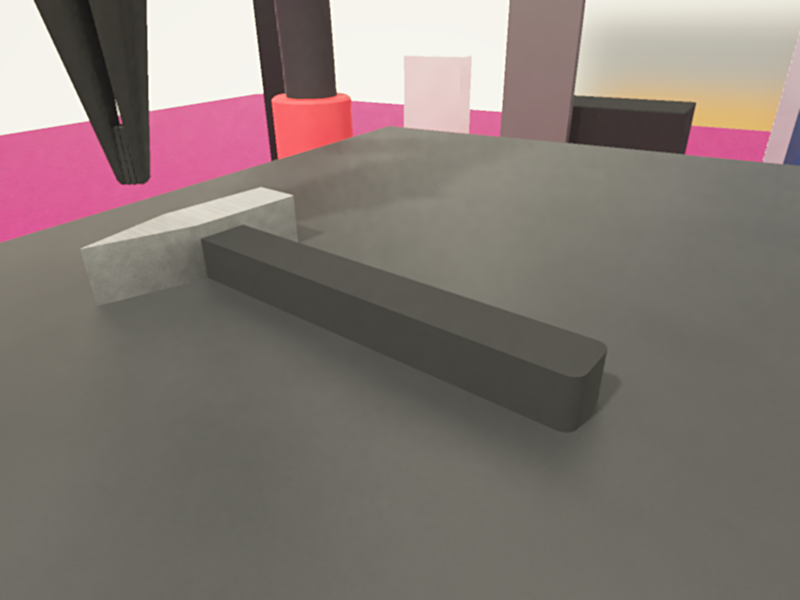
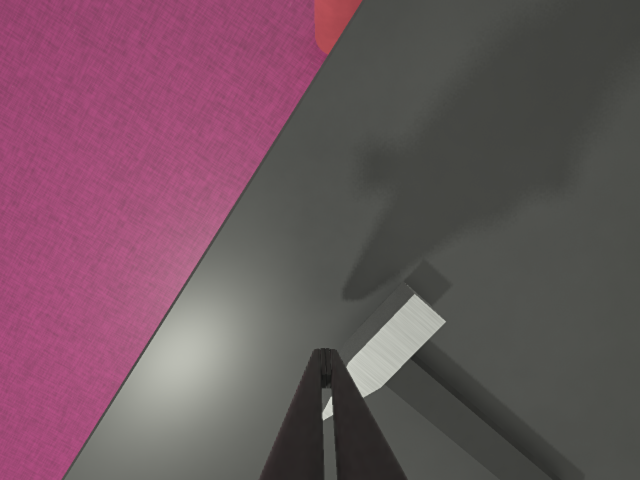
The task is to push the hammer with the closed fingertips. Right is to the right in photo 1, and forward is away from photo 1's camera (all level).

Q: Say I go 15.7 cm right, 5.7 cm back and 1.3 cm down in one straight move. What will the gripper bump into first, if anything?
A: Nothing
